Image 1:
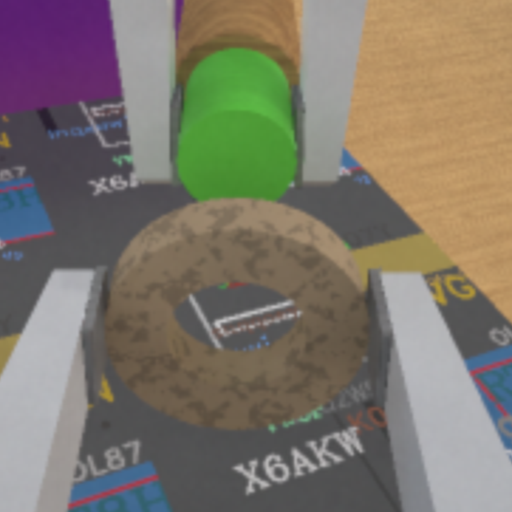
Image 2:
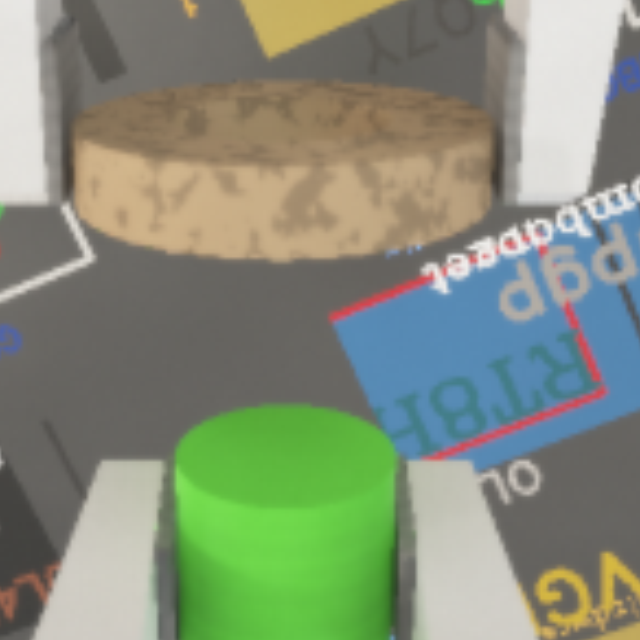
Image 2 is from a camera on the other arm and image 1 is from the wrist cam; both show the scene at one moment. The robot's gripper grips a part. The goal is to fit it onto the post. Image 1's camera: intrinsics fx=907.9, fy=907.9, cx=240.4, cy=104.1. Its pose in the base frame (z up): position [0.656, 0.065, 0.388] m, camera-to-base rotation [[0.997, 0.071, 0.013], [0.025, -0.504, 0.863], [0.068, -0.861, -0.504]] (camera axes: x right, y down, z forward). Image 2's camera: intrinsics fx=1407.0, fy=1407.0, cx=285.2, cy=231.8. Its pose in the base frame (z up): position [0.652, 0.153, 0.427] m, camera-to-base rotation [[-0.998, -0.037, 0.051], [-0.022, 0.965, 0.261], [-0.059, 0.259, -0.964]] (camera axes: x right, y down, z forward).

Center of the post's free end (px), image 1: [236, 162]
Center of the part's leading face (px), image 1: [237, 300]
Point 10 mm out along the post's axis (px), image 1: [236, 189]
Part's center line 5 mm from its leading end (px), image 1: [237, 319]
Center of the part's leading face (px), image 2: [283, 199]
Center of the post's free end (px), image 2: [285, 453]
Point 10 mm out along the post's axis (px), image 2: [285, 368]
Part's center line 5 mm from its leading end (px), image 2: [282, 155]
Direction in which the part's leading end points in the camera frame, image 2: [0.01, 0.96, 0.28]
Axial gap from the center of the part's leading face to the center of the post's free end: 24 mm
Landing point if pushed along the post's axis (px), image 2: [283, 392]
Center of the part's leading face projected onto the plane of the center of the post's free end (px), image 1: [237, 226]
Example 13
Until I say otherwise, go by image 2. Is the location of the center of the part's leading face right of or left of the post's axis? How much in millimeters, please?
0 mm
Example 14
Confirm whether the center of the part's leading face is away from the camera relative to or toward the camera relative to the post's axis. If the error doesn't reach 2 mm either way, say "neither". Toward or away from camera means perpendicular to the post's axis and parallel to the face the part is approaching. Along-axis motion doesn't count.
Away
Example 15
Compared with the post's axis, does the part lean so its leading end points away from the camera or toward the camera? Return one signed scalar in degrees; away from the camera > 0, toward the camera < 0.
-2.4
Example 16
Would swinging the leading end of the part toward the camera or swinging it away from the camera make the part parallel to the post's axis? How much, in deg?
Away, 2.4°
